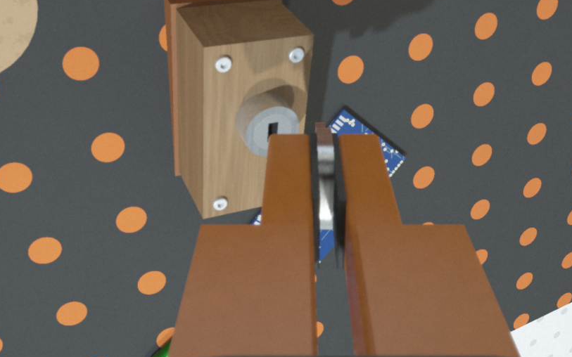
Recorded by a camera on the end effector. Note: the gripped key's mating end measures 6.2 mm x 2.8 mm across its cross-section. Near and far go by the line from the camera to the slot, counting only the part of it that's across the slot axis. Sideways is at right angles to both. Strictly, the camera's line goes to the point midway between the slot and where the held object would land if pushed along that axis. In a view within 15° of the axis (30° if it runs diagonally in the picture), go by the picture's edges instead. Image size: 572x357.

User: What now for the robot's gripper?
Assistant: Tilt the gripped key's tail end 14° right and 24° away from the camera, pivoting on its leading end. Turn it 3° clockwise, as seen from its tail end. Shift the gripped key 12.4 mm left and 8.7 mm towards the camera. Then slide it straight in.

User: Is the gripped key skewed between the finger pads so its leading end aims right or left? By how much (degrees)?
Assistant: 0°
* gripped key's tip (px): [319, 124]
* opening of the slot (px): [272, 131]
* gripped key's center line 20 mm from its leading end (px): [321, 152]
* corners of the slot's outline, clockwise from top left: [268, 123], [278, 121], [276, 140], [267, 142]
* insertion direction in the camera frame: [-0.41, -0.56, 0.72]
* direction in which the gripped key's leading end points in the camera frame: [0.00, -0.43, 0.90]

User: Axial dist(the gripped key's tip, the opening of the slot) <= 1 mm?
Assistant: yes
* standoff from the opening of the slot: 0.9 mm
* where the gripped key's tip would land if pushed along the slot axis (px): [318, 123]
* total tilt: 27°
